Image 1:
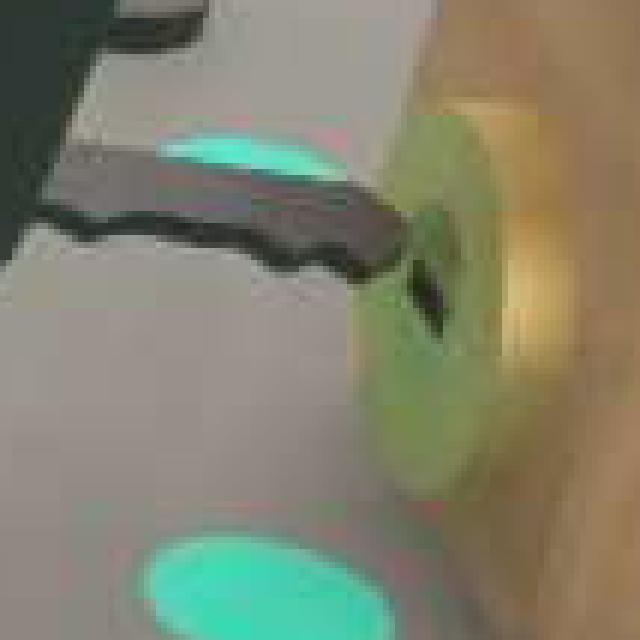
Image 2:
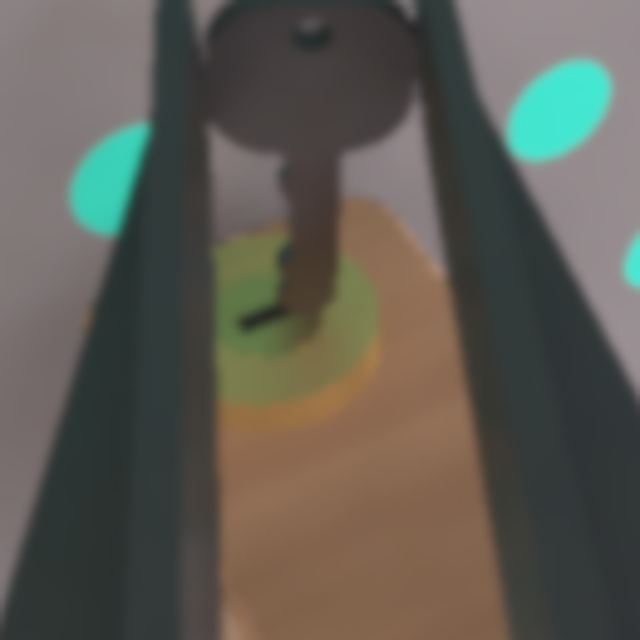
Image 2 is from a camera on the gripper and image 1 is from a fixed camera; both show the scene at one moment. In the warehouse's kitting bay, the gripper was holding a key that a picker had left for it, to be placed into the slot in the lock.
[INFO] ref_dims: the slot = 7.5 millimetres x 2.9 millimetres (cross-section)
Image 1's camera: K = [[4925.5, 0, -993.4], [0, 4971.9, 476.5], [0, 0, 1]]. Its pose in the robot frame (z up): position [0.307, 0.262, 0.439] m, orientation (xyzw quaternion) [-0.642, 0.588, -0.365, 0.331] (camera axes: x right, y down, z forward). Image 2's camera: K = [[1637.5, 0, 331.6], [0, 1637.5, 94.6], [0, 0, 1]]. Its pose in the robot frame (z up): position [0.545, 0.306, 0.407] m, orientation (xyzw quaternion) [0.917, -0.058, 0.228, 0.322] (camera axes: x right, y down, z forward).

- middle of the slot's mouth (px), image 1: (427, 297)
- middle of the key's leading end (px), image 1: (401, 243)
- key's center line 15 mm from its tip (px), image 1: (193, 210)
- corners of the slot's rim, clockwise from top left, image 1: (416, 252), (449, 306), (440, 343), (406, 289)
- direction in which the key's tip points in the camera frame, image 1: [0.98, 0.14, 0.12]
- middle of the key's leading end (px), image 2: (305, 307)
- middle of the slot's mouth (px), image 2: (267, 315)
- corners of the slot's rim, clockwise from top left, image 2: (233, 319), (290, 295), (301, 311), (243, 335)
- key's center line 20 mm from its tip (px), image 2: (307, 195)
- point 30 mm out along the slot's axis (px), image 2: (245, 127)
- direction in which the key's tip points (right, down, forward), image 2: [-0.02, 0.70, 0.71]
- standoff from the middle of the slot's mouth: 1 mm
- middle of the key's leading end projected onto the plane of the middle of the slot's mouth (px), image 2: (306, 312)
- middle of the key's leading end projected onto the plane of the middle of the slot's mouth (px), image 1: (415, 243)
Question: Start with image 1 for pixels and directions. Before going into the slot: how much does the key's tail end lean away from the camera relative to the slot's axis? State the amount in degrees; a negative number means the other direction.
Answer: -1
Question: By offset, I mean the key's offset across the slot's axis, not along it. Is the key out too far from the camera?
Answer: Yes
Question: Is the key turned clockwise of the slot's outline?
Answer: Yes.
